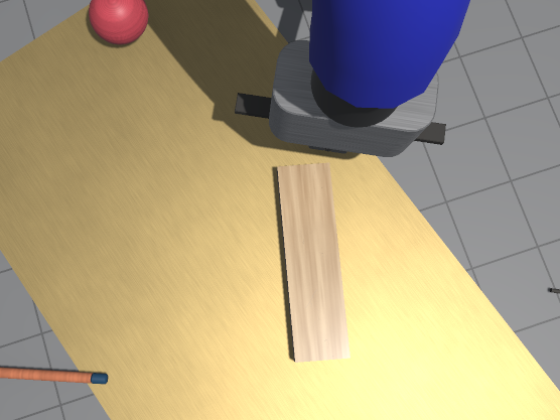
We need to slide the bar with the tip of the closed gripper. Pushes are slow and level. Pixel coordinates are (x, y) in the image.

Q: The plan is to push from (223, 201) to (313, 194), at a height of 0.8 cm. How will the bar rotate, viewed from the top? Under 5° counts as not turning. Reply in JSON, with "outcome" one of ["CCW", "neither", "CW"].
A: {"outcome": "CW"}
